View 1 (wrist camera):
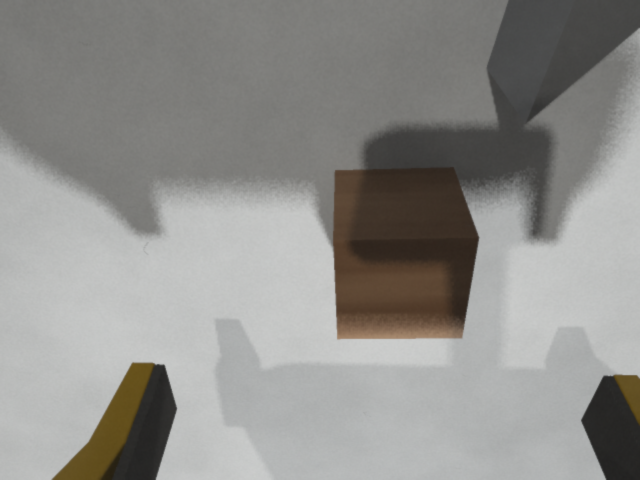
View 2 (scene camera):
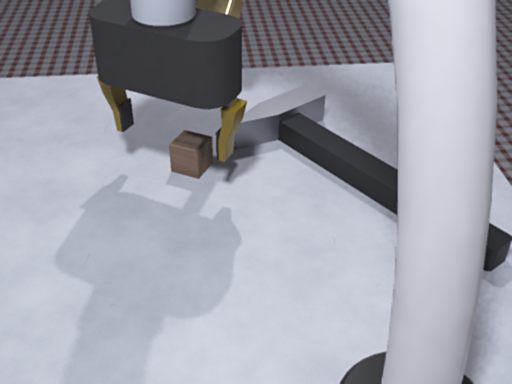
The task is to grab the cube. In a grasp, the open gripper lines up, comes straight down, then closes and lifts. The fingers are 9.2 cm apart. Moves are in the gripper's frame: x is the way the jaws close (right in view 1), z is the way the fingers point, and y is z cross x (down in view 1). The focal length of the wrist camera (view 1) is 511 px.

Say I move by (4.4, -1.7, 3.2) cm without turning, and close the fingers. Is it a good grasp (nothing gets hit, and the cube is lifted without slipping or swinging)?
No

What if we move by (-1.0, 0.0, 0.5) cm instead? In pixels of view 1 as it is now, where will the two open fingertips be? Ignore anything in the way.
(136, 368) and (539, 378)
